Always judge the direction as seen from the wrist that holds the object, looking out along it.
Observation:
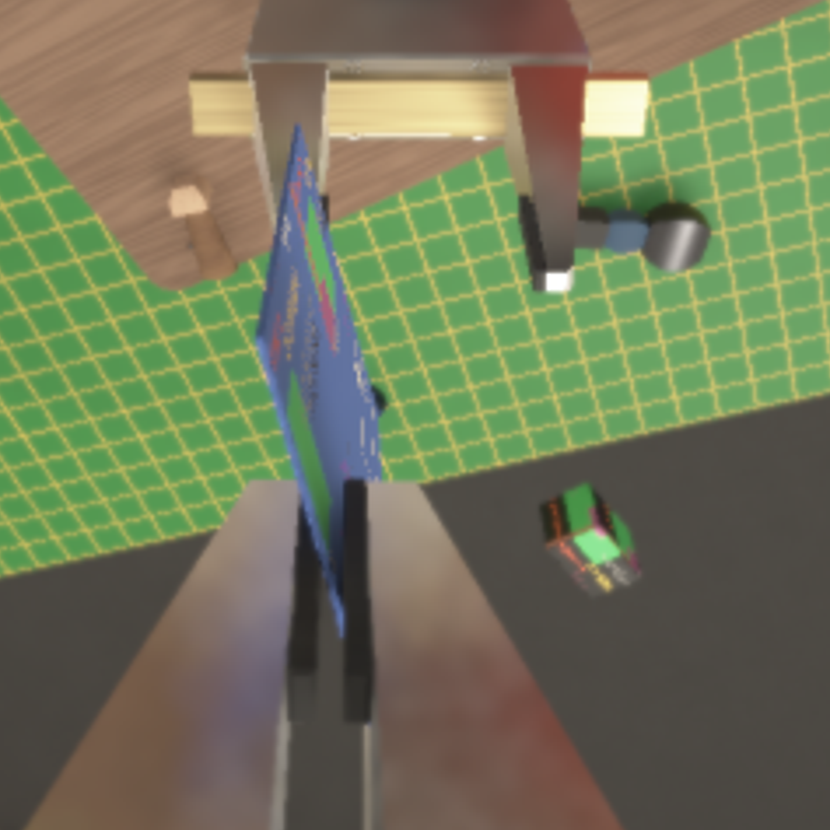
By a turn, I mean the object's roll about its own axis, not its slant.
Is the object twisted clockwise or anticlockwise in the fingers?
Anticlockwise
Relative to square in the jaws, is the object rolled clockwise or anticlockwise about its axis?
Anticlockwise
